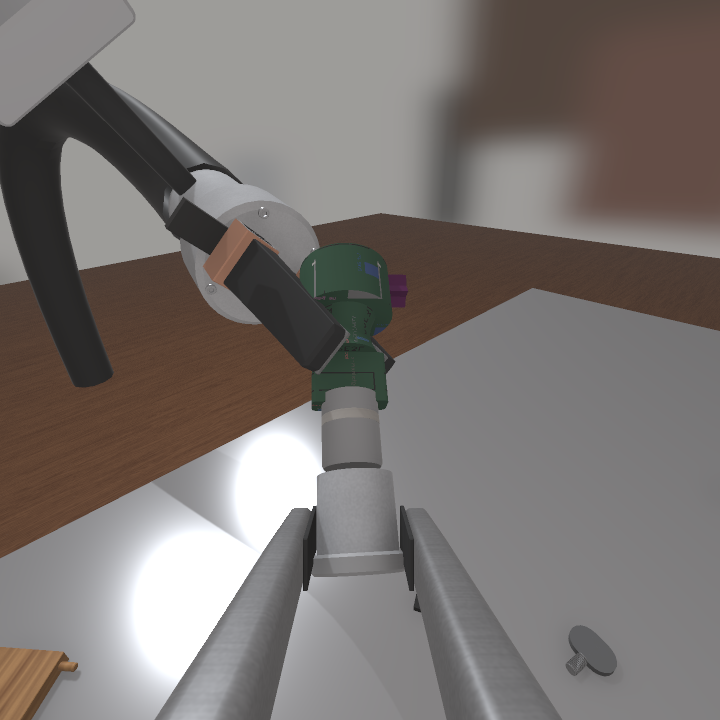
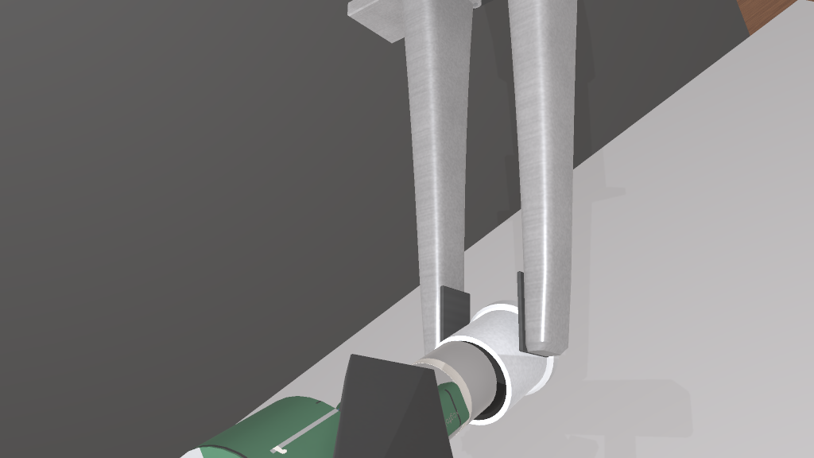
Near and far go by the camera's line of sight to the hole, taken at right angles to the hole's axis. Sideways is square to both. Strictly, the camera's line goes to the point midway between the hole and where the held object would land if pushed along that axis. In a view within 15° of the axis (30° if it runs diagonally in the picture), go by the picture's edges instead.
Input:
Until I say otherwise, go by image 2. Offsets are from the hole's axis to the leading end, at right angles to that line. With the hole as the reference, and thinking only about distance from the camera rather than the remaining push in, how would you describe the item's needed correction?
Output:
Further from the camera

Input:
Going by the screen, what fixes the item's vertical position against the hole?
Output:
Bring it lower

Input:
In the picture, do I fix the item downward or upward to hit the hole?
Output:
Fix it downward in the picture.
